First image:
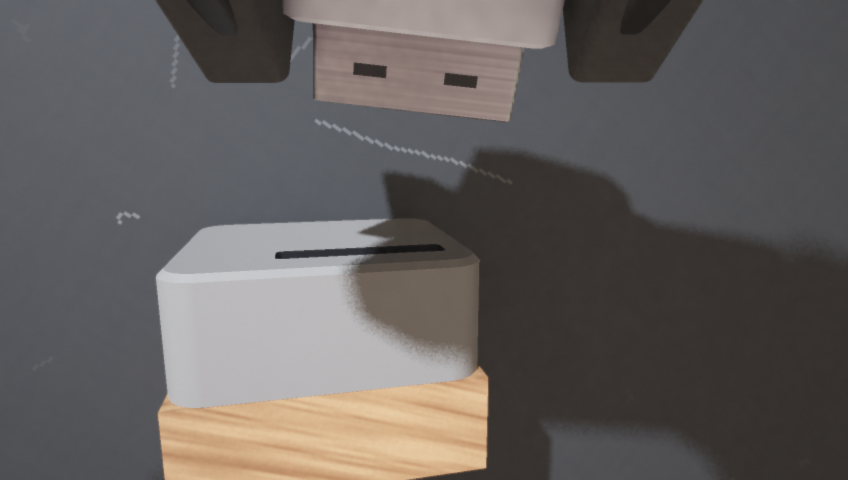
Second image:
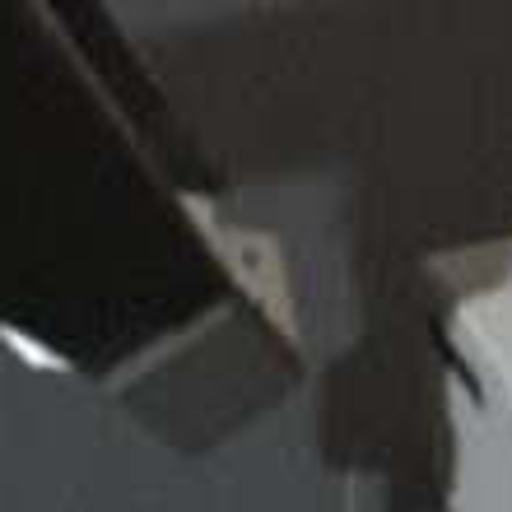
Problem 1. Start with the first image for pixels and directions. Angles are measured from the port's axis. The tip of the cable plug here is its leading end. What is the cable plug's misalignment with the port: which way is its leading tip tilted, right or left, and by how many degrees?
Left, 4 degrees
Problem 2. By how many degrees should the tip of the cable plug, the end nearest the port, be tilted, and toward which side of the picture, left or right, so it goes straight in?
4° to the right
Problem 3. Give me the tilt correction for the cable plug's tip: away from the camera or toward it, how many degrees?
Toward the camera, 21°
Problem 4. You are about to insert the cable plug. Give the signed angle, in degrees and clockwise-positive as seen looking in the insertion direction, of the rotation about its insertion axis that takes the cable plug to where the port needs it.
-14°
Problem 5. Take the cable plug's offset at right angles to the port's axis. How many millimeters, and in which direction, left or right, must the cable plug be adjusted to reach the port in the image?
8.4 mm, left
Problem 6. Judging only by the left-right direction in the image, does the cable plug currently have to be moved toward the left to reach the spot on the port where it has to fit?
Yes
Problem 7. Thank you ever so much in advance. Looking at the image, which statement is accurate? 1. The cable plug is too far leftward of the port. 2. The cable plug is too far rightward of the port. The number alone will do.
2
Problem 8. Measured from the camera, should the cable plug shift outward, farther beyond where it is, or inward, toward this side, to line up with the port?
Outward
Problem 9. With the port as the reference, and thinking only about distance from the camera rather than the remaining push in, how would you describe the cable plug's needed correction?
Further from the camera
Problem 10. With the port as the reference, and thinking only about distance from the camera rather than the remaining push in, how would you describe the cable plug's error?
Closer to the camera than the target
